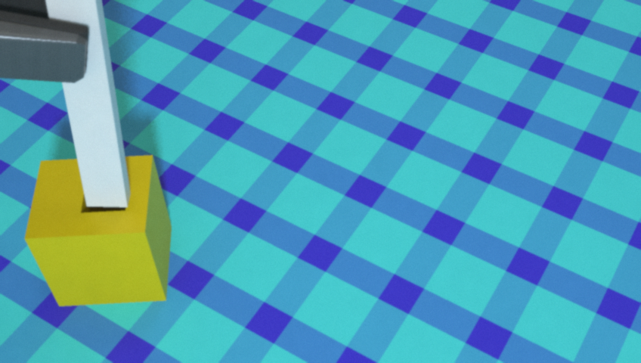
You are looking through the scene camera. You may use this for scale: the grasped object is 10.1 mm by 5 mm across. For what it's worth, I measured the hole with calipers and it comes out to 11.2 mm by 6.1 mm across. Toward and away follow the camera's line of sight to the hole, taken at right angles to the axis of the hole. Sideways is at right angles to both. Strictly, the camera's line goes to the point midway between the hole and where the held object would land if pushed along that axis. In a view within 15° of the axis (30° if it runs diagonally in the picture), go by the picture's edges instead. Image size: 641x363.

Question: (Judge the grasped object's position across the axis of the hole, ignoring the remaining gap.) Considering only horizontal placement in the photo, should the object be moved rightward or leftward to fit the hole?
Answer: It should be moved leftward.
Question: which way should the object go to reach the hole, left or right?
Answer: left
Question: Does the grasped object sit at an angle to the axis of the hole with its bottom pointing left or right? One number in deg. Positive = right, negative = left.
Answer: -7
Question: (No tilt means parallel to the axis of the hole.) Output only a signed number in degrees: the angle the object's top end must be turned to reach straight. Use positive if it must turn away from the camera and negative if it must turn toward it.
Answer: -7
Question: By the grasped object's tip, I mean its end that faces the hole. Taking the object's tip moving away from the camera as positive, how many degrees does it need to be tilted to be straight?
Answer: 7°
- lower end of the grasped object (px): (108, 199)
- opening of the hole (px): (104, 202)
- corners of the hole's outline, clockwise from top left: (83, 193), (127, 191), (125, 210), (80, 212)
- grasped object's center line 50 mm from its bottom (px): (79, 28)
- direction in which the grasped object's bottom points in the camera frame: [-0.05, 0.74, 0.67]
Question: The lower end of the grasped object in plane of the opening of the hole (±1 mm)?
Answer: yes
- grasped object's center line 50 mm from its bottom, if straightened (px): (56, 50)
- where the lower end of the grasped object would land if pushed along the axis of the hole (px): (109, 201)
